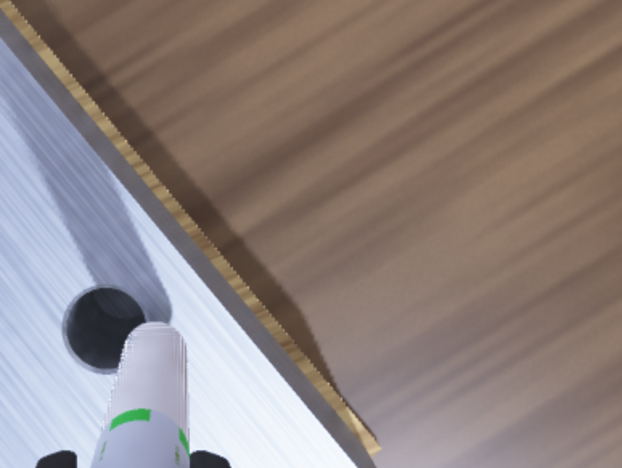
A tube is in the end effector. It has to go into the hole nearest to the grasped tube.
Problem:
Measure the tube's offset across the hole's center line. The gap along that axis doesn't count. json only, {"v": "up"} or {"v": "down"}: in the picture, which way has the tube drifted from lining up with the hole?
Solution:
{"v": "down"}

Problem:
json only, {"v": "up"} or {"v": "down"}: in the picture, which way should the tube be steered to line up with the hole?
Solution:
{"v": "up"}

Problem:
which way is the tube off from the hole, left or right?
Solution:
right

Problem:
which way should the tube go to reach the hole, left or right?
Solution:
left

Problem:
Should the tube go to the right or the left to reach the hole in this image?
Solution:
The left
